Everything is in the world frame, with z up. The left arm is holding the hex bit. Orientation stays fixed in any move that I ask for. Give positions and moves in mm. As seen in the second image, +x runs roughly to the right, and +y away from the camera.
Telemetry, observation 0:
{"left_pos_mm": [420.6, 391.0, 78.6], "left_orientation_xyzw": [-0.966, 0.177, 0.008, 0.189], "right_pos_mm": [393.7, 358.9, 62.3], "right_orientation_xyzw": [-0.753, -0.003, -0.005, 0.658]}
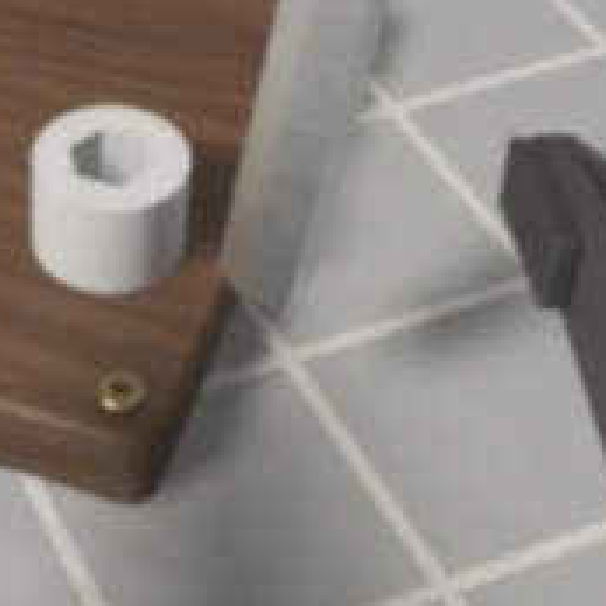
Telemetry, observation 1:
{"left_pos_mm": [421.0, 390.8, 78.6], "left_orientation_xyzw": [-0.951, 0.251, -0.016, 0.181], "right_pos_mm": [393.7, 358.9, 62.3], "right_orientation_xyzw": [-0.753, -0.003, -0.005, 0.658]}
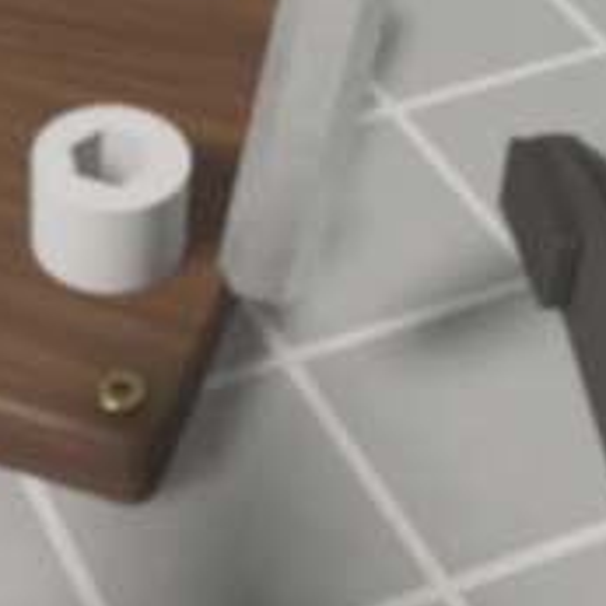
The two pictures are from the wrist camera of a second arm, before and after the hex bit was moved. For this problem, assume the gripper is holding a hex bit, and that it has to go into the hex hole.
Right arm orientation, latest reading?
[-0.753, -0.003, -0.005, 0.658]
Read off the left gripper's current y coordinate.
390.8 mm
